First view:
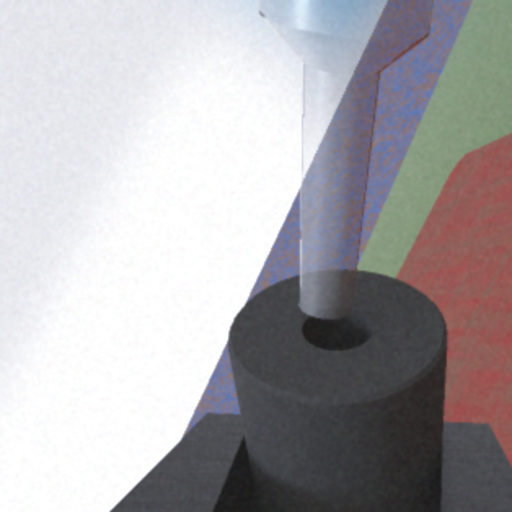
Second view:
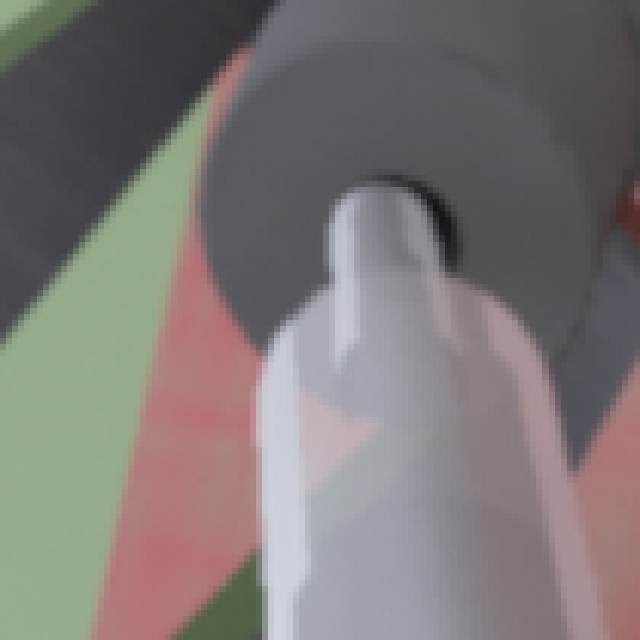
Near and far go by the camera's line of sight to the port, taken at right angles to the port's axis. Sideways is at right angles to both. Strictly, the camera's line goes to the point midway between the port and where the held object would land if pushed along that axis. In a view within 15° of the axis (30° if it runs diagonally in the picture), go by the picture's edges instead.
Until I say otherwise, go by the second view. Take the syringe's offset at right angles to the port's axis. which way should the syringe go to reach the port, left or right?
right
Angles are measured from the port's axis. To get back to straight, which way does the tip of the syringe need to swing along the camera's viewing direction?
Toward the camera
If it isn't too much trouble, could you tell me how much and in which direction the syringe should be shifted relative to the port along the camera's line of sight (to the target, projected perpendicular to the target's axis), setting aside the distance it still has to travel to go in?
0.9 mm away from the camera
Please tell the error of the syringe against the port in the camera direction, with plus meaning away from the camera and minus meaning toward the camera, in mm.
-0.9 mm
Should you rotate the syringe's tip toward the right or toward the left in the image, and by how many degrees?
Toward the right, 9°
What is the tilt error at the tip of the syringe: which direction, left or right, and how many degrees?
Left, 9°
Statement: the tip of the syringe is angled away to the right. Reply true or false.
false
